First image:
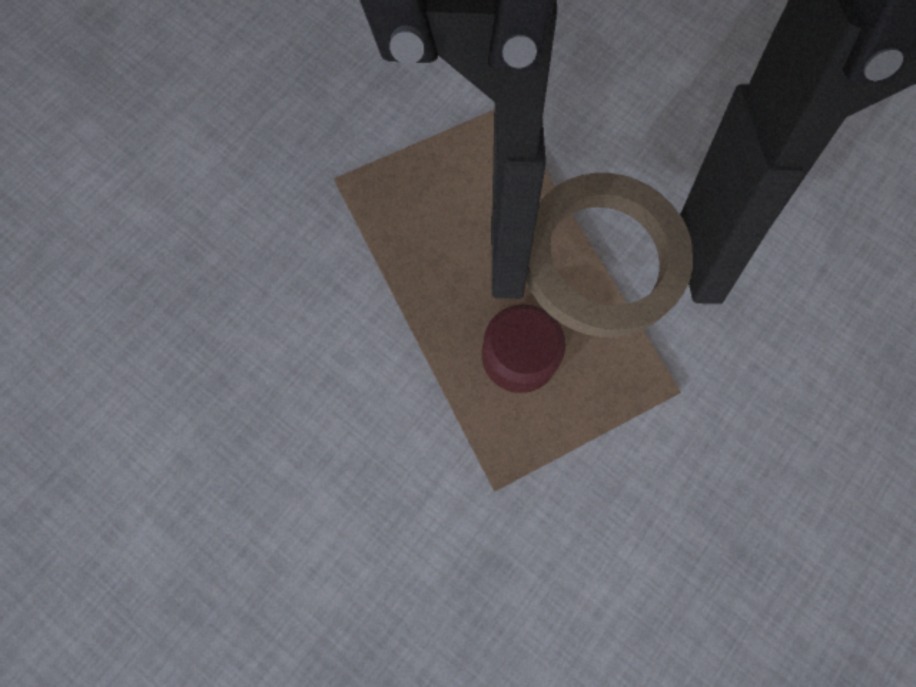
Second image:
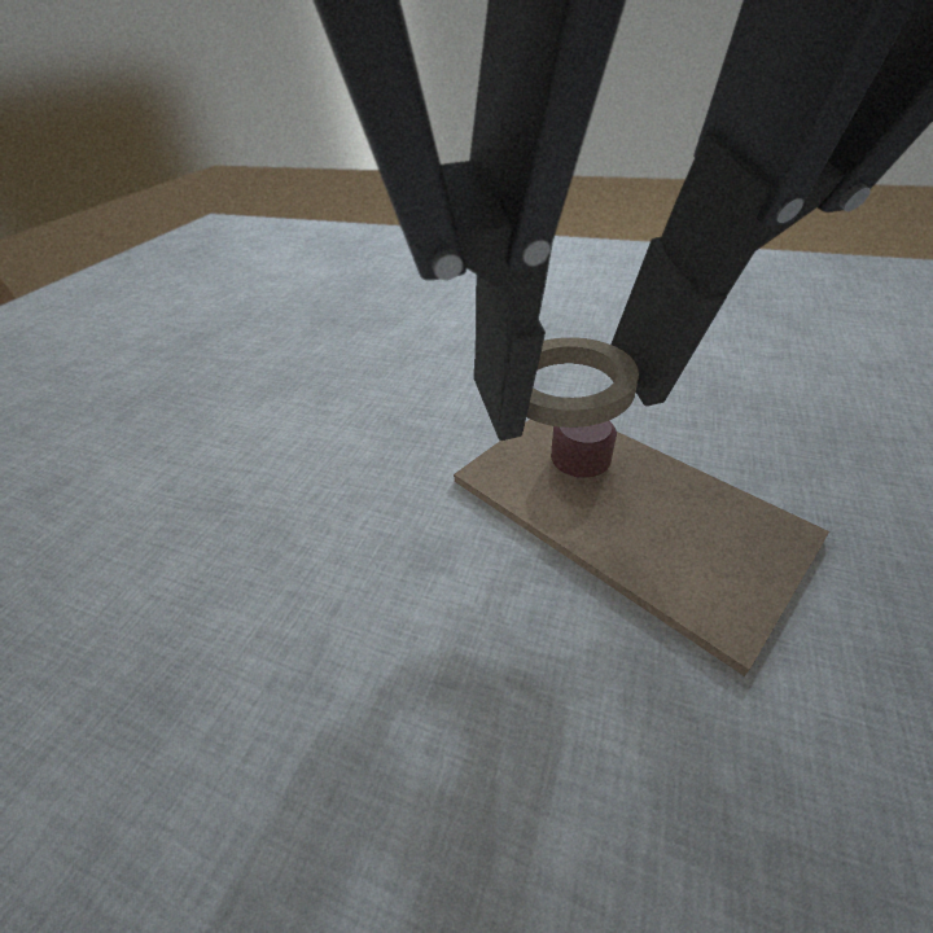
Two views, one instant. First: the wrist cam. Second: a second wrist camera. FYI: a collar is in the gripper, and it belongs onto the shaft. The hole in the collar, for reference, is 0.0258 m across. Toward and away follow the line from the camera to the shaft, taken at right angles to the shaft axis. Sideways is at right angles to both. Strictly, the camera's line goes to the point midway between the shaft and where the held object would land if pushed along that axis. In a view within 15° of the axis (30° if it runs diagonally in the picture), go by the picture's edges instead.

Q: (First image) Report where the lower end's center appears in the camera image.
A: (602, 259)
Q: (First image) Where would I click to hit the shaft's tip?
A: (525, 340)
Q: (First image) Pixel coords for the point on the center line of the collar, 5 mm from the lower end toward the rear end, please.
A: (608, 250)
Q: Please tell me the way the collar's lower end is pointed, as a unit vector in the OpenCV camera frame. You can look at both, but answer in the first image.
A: [-0.07, 0.26, 0.96]
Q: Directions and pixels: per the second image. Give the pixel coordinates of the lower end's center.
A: (568, 387)
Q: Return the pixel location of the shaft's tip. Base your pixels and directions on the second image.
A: (585, 426)
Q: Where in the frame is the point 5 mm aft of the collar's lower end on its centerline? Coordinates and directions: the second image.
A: (569, 372)
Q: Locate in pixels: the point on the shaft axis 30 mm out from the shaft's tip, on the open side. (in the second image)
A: (596, 347)
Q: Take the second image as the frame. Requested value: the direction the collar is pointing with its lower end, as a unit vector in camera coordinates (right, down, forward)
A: [0.09, 0.73, 0.68]
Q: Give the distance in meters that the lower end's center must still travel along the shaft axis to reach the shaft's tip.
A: 0.026 m
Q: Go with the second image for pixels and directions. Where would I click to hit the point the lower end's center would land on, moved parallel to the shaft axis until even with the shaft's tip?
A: (561, 456)
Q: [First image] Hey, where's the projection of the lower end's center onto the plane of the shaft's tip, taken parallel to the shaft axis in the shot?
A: (579, 300)
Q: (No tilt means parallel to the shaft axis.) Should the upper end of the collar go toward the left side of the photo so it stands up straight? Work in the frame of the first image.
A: Yes
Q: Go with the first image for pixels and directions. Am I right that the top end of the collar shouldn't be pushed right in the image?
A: Yes
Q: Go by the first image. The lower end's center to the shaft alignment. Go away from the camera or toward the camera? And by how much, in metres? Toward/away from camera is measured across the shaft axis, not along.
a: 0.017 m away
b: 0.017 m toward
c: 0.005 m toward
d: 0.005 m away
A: b
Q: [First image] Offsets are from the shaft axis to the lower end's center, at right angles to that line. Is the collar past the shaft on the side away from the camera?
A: Yes
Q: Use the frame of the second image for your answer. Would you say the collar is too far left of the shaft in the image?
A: Yes
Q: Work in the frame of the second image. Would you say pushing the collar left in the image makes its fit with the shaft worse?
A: Yes
